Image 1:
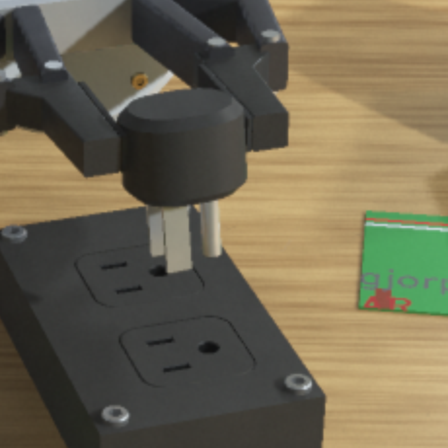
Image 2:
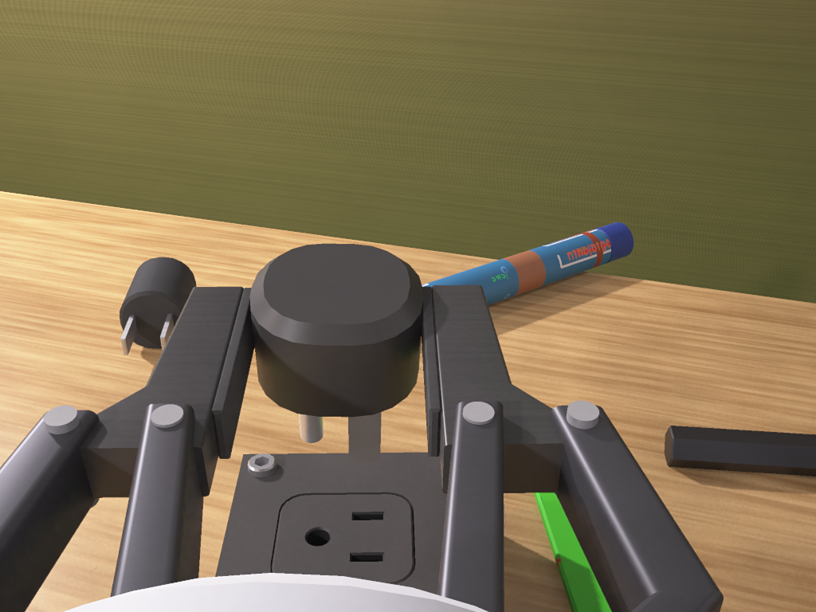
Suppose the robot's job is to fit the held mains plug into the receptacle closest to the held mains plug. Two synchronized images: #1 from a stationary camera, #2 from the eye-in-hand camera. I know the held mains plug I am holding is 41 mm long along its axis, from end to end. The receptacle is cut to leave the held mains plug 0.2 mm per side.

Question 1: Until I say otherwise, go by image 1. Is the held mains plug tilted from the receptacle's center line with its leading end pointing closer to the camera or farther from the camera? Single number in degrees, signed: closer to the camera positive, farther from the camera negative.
10

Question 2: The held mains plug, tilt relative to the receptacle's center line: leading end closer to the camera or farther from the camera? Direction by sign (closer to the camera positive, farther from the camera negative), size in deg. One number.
10

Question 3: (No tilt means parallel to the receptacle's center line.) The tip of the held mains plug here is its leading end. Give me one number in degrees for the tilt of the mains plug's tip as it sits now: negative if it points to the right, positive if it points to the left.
-6°

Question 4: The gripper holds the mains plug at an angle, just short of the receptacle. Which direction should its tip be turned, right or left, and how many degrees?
Left, 6 degrees
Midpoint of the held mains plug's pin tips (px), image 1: (190, 259)
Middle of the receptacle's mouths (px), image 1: (186, 350)
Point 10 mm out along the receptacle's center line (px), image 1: (187, 318)
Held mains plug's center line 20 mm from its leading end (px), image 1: (184, 184)
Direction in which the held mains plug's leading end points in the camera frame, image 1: [0.10, 0.91, 0.39]
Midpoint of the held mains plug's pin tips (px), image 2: (340, 436)
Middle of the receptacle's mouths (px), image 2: (344, 536)
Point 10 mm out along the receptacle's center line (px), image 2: (343, 501)
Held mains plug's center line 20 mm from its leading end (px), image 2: (338, 367)
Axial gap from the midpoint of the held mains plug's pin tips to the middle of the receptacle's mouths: 27.8 mm
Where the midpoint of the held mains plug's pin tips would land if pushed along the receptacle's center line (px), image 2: (344, 536)
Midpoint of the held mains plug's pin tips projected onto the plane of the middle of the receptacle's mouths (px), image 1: (186, 350)

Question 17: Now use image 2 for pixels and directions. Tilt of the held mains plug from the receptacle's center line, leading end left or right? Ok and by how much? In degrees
1° left
